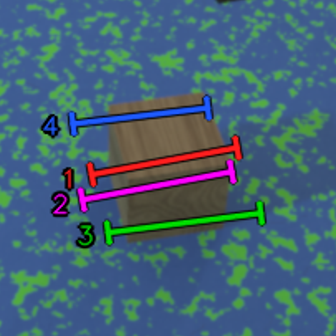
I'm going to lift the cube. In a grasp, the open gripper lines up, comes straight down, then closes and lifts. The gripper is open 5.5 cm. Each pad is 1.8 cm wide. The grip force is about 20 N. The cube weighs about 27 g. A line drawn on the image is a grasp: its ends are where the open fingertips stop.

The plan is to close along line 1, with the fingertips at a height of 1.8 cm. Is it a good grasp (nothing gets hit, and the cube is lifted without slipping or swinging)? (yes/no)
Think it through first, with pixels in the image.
Open fingertips: (91, 174) and (237, 147)
Way in: clear.
The fingers overlap it by 1.7 cm from their tips.
Width at the pads: 3.5 cm
Once gripped, the pads press on it head-on.
Weight: about 27 g
Center of mass: (165, 167), 0.2 cm horizontally from the middle of where it's gripped
The pads can hold that.
Answer: yes
